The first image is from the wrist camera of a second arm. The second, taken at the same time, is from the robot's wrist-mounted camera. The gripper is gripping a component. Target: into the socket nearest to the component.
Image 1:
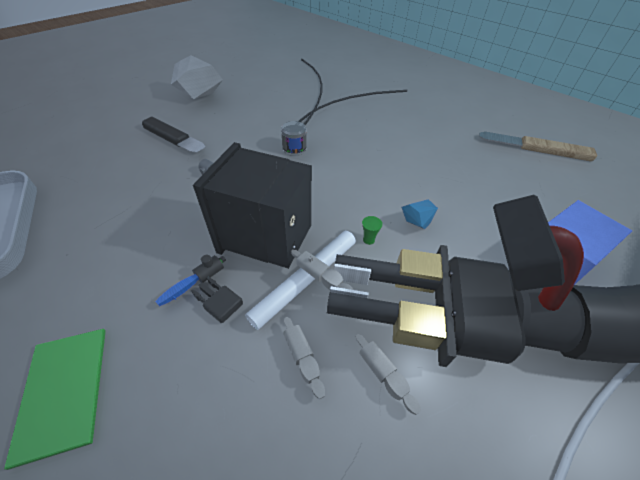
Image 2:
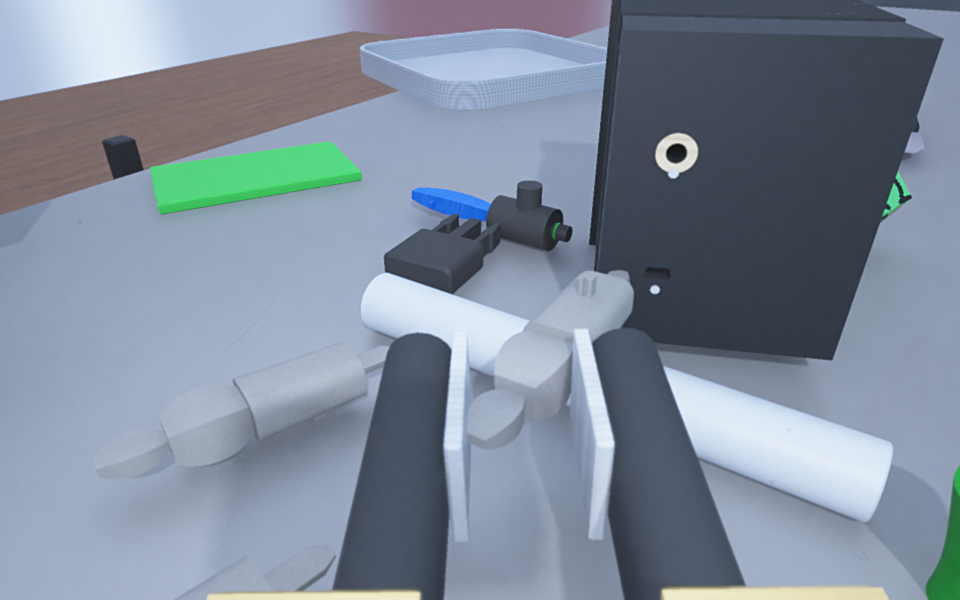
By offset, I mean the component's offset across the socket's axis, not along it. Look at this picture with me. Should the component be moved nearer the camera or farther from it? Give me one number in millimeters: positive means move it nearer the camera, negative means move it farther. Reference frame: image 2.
-1.5 mm
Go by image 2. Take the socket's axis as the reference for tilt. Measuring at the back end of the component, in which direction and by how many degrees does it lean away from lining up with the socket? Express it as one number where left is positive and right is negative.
+21°
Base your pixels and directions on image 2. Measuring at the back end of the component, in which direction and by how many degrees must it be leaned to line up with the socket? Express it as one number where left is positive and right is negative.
-21°
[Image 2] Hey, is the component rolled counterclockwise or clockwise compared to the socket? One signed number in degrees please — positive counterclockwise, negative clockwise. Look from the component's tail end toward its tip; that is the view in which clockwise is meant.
1
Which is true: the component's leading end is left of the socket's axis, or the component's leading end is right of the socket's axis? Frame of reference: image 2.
left
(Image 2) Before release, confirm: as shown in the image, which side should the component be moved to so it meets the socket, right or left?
Right
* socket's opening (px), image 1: [293, 243]
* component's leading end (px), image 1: [291, 250]
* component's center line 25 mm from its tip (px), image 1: [314, 266]
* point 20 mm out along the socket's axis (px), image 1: [315, 250]
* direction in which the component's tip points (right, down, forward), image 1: [-0.75, -0.51, 0.42]
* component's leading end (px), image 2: [623, 272]
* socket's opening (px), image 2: [657, 273]
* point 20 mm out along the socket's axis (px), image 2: [661, 319]
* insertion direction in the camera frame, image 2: [0.18, -0.51, 0.84]
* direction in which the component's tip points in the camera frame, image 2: [0.52, -0.44, 0.73]
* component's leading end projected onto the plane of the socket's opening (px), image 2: [623, 269]
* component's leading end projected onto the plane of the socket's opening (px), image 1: [290, 250]
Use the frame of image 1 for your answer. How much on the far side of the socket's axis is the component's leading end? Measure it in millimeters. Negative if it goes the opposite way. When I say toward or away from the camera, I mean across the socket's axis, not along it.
-4.8
